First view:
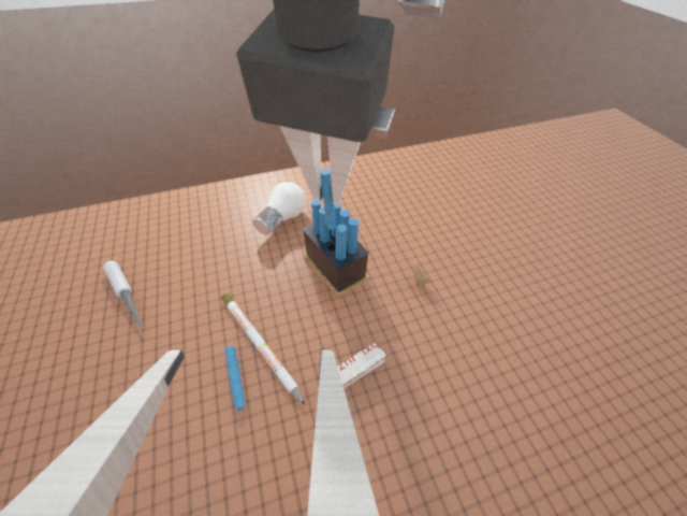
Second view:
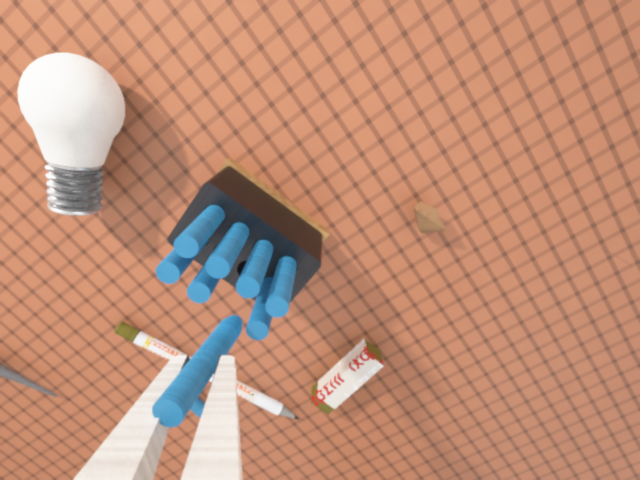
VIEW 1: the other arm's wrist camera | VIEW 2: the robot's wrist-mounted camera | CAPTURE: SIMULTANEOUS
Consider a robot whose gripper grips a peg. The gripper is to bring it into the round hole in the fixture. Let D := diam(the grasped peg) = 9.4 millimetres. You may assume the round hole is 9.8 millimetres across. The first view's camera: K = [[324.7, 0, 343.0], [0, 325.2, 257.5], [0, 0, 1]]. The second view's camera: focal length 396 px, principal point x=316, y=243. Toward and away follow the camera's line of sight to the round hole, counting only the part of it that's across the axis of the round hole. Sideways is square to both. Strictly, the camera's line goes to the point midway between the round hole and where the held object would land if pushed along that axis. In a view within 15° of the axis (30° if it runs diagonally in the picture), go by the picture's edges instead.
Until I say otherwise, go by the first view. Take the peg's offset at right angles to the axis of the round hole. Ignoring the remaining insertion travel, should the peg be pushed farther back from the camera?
Yes.
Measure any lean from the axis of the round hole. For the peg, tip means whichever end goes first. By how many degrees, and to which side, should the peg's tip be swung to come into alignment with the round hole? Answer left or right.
4.3 degrees, left
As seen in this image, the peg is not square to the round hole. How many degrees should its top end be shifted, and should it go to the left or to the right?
4.3 degrees, to the right
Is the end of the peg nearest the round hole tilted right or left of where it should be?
right
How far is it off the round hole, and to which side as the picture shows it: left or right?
1 mm to the left
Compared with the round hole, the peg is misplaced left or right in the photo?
Left
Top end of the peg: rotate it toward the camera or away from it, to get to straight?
Toward
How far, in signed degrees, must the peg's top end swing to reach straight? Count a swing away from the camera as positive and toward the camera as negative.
-7.5°
